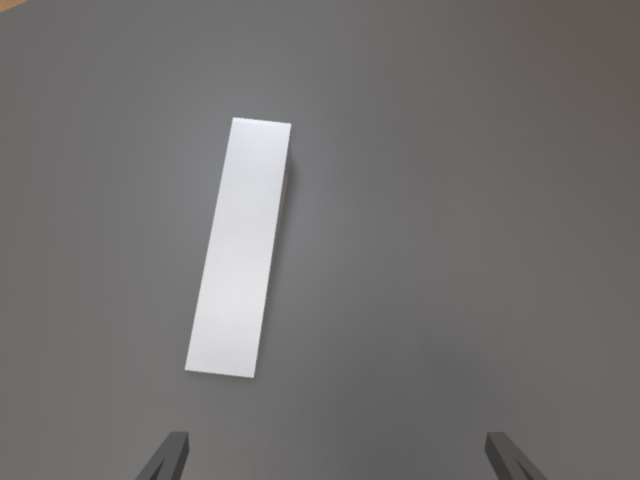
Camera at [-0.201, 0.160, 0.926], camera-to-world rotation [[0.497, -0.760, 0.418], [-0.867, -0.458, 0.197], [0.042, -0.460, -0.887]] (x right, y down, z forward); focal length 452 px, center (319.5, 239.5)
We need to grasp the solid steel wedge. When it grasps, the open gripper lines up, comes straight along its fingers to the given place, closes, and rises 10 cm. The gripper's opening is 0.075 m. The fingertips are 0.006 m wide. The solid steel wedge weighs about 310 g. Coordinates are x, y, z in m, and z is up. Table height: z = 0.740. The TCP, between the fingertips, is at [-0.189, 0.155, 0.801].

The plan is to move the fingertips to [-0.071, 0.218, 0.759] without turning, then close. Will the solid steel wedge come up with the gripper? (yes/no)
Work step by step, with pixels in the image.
Open fingertips: [257, 134] and [416, 138]
Their height above the table: 0.019 m
Way in: a finger hits the solid steel wedge at [256, 141].
Answer: no

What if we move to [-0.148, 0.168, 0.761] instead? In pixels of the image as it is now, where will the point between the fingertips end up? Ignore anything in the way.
[353, 325]

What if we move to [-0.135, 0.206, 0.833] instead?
[277, 131]

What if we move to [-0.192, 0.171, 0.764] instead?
[283, 430]

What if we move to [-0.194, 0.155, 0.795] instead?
[331, 459]

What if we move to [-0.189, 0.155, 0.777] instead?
[332, 446]

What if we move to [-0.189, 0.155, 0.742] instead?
[326, 451]

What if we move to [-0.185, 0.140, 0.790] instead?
[393, 457]
